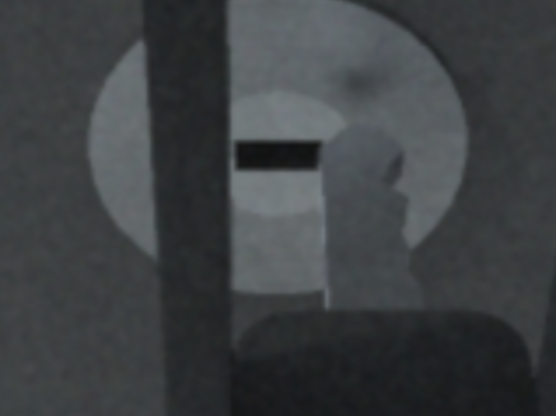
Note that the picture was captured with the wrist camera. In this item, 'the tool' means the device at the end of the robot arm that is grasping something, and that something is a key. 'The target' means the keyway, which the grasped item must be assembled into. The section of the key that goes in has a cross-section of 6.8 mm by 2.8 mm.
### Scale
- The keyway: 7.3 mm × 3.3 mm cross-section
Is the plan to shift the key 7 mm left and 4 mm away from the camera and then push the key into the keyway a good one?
Yes. It's already straight, so go ahead.
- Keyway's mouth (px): [277, 155]
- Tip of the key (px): [361, 137]
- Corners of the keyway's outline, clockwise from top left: [233, 139], [323, 139], [321, 170], [233, 170]
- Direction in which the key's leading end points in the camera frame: [-0.01, -0.76, 0.65]
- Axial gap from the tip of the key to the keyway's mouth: 3 mm
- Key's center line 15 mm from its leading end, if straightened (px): [369, 265]
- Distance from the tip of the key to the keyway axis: 8 mm
